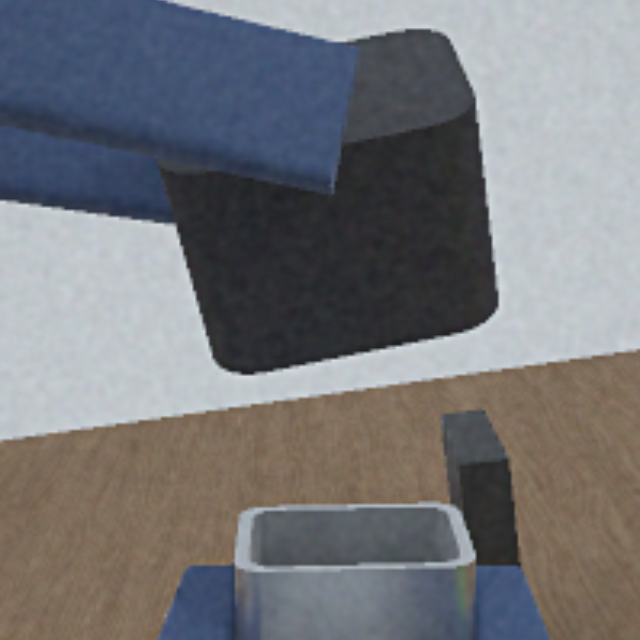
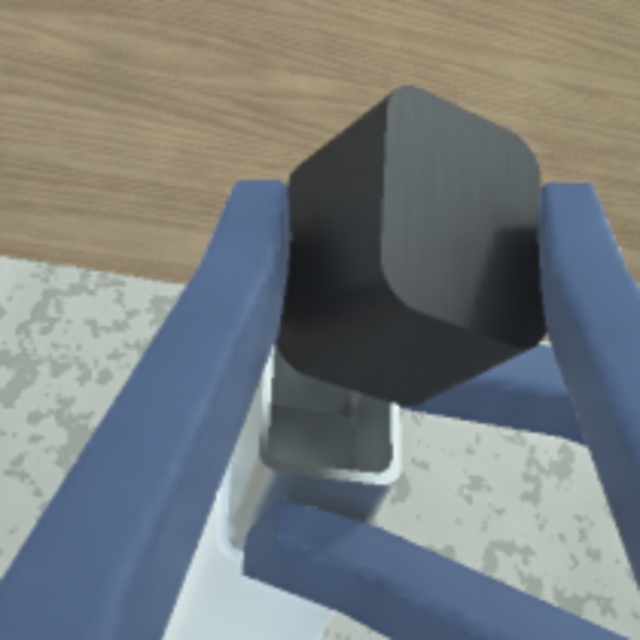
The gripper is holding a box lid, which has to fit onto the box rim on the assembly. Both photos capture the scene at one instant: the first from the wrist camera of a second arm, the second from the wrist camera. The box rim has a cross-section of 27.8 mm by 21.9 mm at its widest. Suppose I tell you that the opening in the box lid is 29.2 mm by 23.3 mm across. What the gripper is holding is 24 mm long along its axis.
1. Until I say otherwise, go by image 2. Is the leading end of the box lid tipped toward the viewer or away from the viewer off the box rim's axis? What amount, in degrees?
3.0° away
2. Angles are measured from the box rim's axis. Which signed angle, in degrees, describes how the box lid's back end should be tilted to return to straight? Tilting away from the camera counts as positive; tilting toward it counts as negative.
+3.0°
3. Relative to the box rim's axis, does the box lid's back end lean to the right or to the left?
right
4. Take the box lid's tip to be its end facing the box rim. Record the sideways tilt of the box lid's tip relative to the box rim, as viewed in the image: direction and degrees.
Left, 22.8°
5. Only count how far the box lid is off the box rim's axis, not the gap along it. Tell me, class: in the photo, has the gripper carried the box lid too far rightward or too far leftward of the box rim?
It has carried it too far leftward.
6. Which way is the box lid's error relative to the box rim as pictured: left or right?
Left
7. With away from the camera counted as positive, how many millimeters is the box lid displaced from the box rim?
-1.1 mm
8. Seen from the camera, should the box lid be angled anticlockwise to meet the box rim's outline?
No
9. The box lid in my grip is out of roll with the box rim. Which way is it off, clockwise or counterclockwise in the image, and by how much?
Counterclockwise, by 1.7°.
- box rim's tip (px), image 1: (352, 535)
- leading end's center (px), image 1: (348, 293)
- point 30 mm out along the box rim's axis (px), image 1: (349, 286)
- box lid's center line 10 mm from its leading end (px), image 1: (333, 216)
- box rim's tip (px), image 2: (332, 395)
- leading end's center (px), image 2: (359, 281)
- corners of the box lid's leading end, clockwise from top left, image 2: (289, 151), (435, 212), (432, 417), (267, 364)
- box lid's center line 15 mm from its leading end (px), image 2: (424, 240)
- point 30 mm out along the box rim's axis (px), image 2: (384, 278)
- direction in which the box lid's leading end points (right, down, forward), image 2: [-0.61, 0.49, 0.62]
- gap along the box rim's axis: 28.7 mm
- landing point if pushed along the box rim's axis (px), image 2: (311, 393)
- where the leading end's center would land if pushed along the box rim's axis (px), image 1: (350, 525)
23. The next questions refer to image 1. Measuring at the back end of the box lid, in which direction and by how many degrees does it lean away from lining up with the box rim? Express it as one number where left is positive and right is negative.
+9.2°
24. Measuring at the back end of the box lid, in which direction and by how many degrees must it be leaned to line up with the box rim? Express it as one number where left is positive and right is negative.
-9.2°
